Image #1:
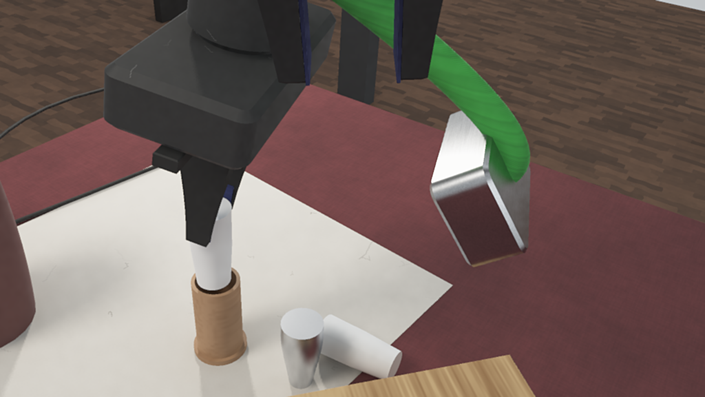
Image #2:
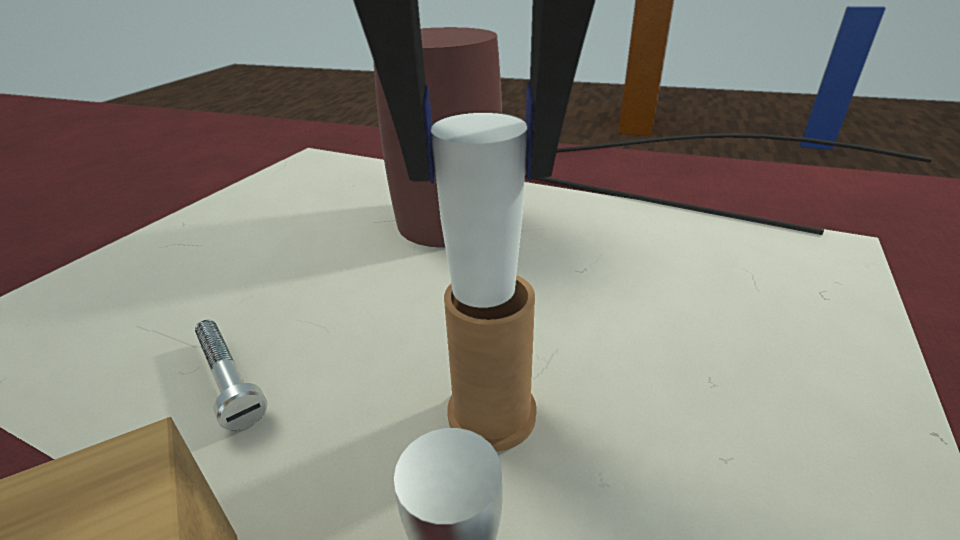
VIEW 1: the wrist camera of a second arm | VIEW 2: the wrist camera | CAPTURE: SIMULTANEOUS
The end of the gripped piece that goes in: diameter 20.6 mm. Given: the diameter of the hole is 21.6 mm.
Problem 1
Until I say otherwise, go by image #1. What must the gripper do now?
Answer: Shift the gripped piece 1 mm right and 1 mm away from the camera. Then slide it straight in.
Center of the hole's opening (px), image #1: (215,280)
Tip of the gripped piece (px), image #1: (213,278)
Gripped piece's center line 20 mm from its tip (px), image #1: (211,248)
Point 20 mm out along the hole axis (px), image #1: (213,250)
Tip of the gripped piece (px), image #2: (483,288)
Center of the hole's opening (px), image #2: (489,295)
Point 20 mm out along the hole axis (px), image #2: (488,232)
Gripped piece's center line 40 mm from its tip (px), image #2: (479,148)
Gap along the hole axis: 2 mm
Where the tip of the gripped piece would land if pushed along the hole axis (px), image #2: (483,294)
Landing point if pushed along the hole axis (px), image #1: (214,282)
